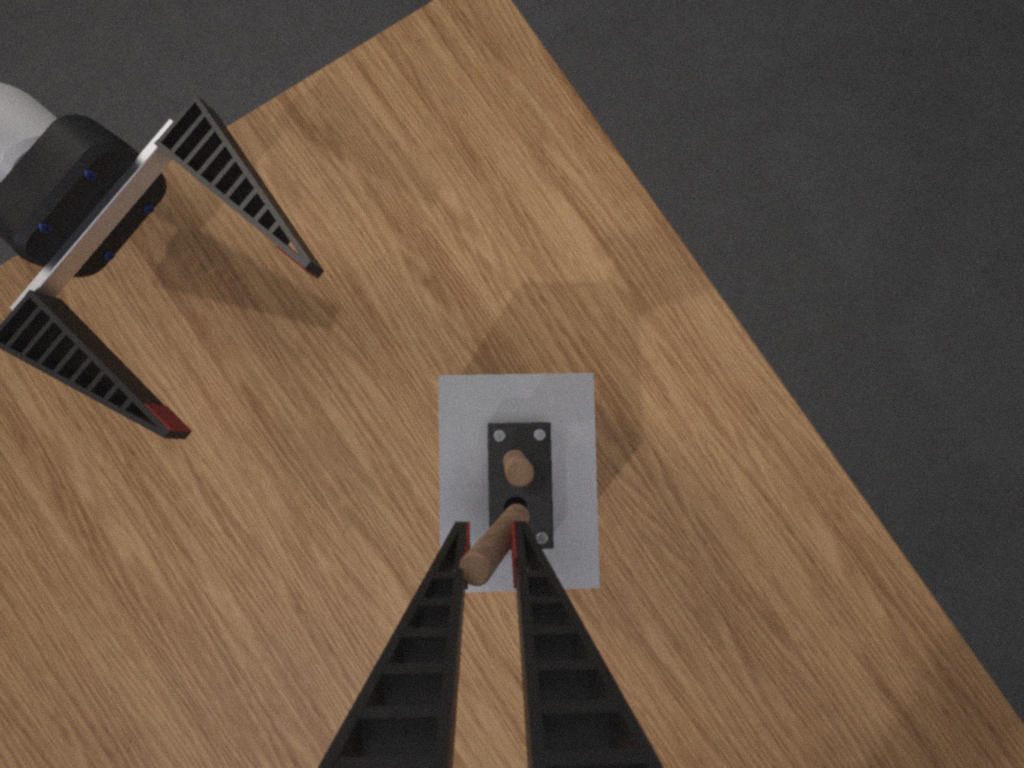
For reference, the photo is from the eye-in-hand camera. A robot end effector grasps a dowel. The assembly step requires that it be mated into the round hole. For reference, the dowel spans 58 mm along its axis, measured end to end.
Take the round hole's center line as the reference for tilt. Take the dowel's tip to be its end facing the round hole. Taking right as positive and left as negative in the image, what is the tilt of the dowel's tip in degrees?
15.8°
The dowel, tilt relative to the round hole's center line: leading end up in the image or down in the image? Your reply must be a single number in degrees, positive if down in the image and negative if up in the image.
-4.6
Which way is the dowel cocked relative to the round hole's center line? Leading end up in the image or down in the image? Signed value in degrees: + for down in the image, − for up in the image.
-4.6
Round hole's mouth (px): (515, 508)
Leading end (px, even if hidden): (517, 515)
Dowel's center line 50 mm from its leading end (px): (482, 560)
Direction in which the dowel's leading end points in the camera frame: [0.24, -0.02, 0.97]
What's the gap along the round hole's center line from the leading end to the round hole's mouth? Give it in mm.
Hard to tell when looking along the axis: probably 0 to 21 mm. A side view would settle it.
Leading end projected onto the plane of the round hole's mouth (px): (515, 508)
